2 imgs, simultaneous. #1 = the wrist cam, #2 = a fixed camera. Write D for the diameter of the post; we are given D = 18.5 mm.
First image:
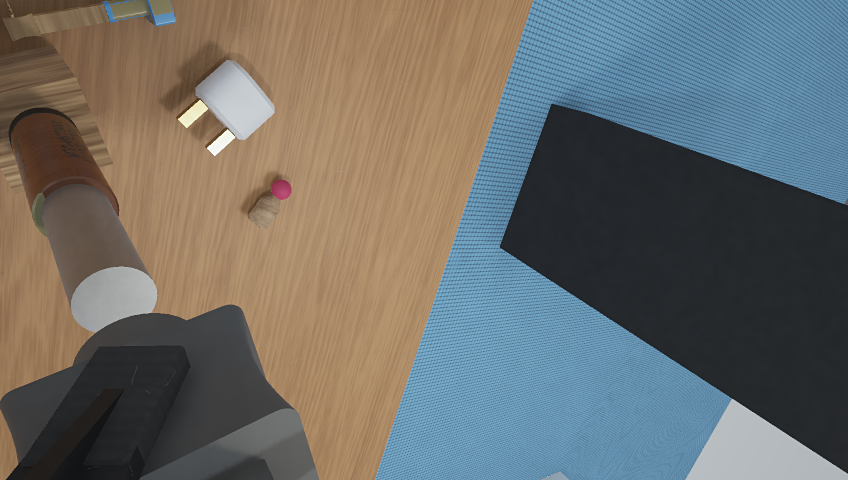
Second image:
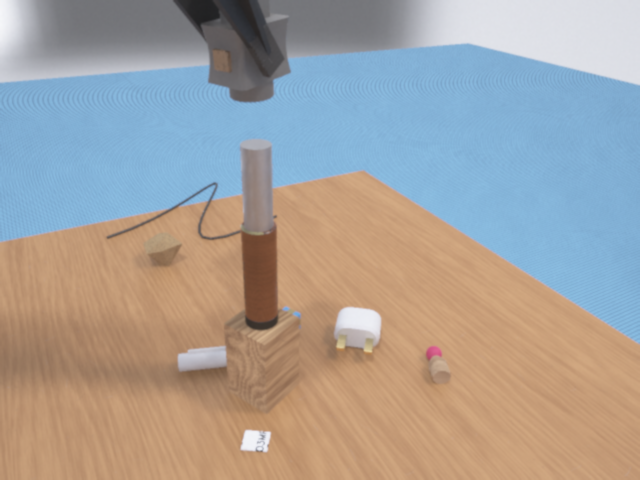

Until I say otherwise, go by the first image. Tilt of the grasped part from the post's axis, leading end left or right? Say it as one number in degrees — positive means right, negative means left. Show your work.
Leading end at [142, 363]
30 mm back along its center line: [174, 474]
If it were straight, that would be at [187, 466]
The difference has a component of 14.8 px left
At about 6.83 px/mm, that's 14.8 / 6.83 = 2.2 mm
Its rear end leans asin(2.2 / 30) = 4° that way, so its leading end points right
Final answer: 4
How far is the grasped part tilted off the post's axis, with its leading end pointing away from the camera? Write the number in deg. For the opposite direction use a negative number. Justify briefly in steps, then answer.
If it were straight, the grasped part would be seen about 39° from end-on
It's seen about 40° from end-on
Its rear end leans 40 - 39 = 1° away from the camera, so its leading end points toward the camera
Final answer: -1
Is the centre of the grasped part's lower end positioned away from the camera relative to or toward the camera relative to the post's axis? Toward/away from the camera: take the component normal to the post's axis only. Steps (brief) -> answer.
The first image: leading end at [142, 363], post at [115, 300]
The second image: leading end at [252, 95], post at [255, 144]
Let g be the gap along the axis, d the offset away from the first image's camera, and s the offset to the right in the first image
s ≈ 0.0 mm
In the first image it looks 13.8 mm out along the axis: 0.54 g + 0.84 d = 13.8
In the second image it looks 26.9 mm out along the axis: 0.94 g - 0.24 d + 0.24 s = 26.9
Solving: g = 28.2 mm, d = -1.7 mm
Final answer: Toward
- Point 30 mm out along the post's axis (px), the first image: [147, 375]
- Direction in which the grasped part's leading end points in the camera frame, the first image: [-0.52, -0.48, 0.71]
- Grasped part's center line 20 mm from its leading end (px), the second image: [249, 58]
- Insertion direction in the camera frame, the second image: [-0.03, 0.87, 0.49]
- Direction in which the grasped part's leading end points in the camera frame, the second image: [0.01, 0.84, 0.55]
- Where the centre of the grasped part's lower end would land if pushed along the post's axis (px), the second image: [253, 143]
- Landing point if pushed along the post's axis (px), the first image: [113, 295]
